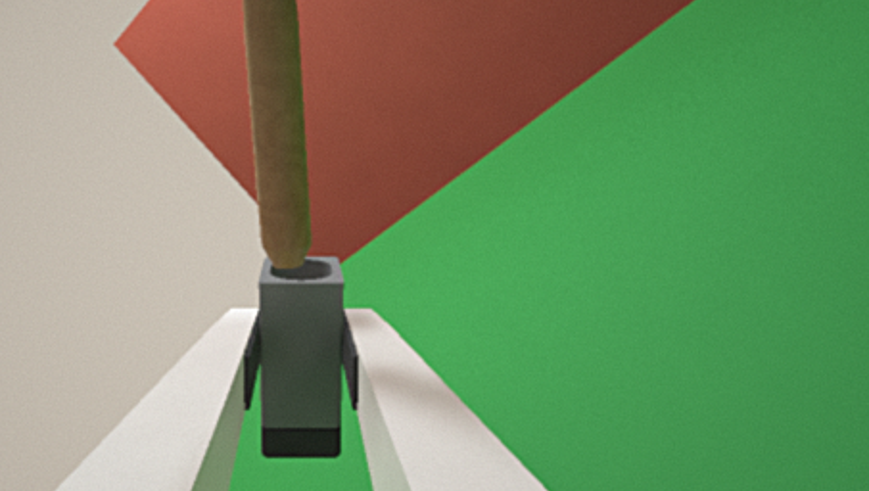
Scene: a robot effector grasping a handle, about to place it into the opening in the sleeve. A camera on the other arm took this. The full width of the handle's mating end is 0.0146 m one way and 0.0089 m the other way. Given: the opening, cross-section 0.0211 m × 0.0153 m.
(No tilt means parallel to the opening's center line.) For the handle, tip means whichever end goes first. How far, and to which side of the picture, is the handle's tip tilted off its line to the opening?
4° to the right
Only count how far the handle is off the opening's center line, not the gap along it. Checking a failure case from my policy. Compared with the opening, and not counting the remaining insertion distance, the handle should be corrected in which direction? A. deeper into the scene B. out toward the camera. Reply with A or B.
A
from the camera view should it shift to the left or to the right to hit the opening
to the right
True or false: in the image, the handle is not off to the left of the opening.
False
